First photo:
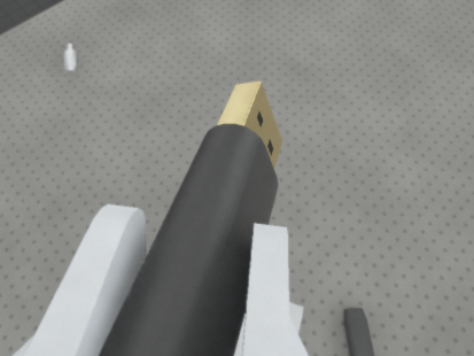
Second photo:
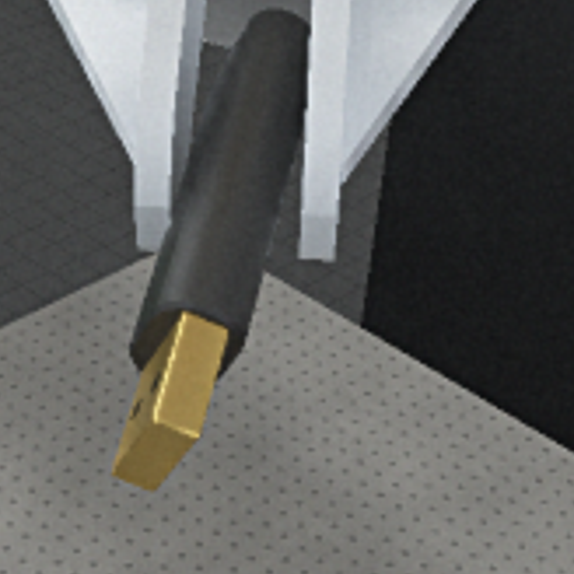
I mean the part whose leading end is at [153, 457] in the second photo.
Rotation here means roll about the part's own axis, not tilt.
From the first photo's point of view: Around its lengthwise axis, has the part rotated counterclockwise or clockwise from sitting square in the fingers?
Counterclockwise
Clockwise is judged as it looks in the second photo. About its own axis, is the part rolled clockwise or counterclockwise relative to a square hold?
Clockwise
